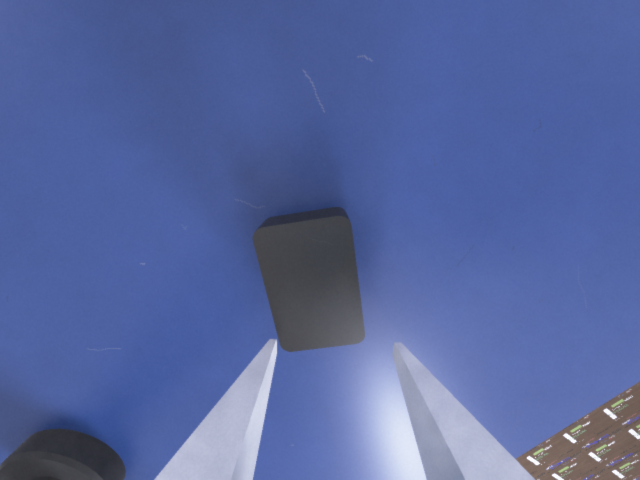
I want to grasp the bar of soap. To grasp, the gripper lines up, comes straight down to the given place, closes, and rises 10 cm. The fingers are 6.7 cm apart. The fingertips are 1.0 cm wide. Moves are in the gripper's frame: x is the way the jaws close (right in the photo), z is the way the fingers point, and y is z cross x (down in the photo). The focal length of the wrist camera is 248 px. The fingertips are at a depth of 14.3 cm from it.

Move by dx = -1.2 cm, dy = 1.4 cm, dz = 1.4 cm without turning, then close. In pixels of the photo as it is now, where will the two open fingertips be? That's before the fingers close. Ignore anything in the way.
(262, 346) and (366, 349)

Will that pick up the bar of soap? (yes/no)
no

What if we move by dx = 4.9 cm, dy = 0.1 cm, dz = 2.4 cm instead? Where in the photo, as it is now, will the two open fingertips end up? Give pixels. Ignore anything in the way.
(357, 322) and (457, 325)

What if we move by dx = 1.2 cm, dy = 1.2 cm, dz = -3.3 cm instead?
(290, 418) and (435, 422)

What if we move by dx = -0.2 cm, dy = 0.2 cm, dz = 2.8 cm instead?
(281, 318) and (379, 320)

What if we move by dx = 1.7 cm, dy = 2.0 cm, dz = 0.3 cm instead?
(305, 369) and (414, 372)

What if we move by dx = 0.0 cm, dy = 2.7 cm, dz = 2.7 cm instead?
(284, 348) and (378, 350)

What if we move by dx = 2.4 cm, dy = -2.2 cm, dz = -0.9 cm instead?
(319, 323) and (449, 327)
